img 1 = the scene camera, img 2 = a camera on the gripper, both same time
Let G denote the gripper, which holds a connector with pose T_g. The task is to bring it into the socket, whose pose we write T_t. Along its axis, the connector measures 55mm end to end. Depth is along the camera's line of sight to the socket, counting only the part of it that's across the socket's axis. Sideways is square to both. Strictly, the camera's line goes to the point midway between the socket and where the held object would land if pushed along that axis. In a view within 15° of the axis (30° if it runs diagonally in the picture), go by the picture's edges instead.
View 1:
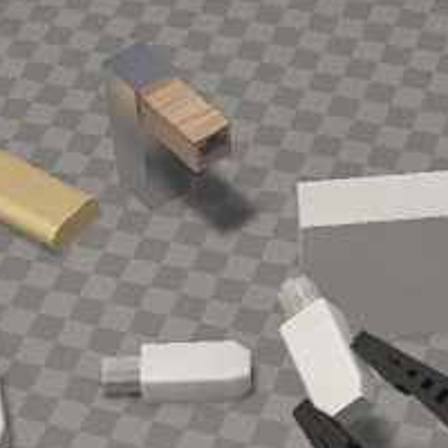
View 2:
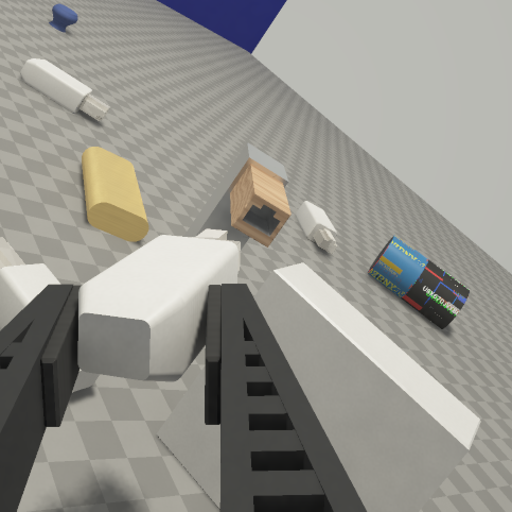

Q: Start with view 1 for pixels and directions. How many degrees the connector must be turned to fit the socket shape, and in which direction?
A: 32° clockwise
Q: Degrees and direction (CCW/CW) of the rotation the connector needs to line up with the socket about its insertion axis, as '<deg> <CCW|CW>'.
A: 32 CW
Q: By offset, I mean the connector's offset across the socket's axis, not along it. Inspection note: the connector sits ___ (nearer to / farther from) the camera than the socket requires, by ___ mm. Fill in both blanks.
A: Nearer to, 26 mm
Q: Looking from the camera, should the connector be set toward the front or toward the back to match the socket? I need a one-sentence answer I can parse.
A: It should be set toward the back.
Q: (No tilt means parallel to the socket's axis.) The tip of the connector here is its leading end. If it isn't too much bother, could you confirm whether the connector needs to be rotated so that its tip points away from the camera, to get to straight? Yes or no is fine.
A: No
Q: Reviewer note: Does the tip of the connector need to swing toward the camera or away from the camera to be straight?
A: The tip needs to swing 9° toward the camera.
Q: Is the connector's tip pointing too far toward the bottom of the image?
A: No
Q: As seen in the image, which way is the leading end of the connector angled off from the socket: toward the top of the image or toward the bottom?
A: top
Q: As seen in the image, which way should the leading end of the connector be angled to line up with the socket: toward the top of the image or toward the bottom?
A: bottom
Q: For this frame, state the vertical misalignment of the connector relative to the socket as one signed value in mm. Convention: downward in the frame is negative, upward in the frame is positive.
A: -18 mm
